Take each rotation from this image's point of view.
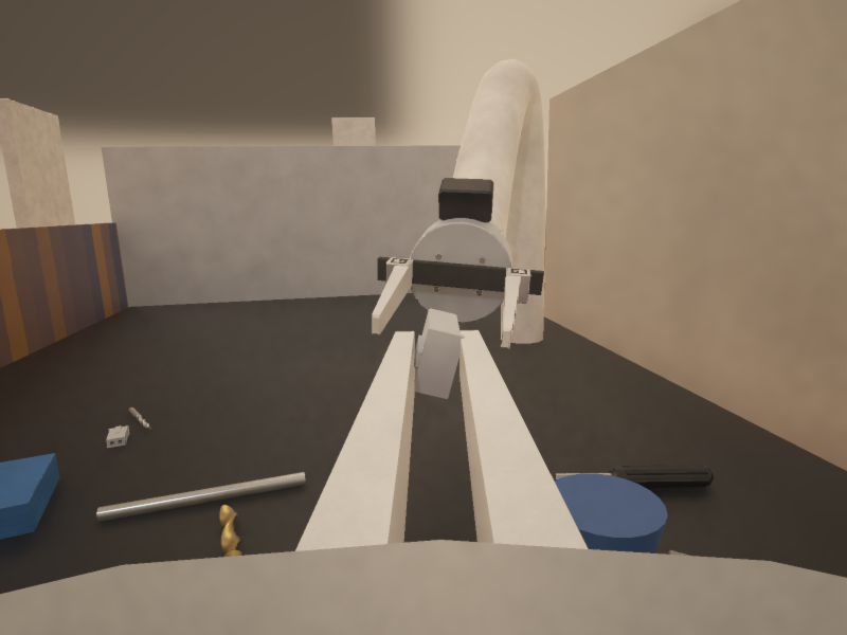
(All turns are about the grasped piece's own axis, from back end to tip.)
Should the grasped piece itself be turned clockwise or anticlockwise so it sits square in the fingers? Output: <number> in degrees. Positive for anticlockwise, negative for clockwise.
15
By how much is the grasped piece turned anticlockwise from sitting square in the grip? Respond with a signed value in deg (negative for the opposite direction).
-15
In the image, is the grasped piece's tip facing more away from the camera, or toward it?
away
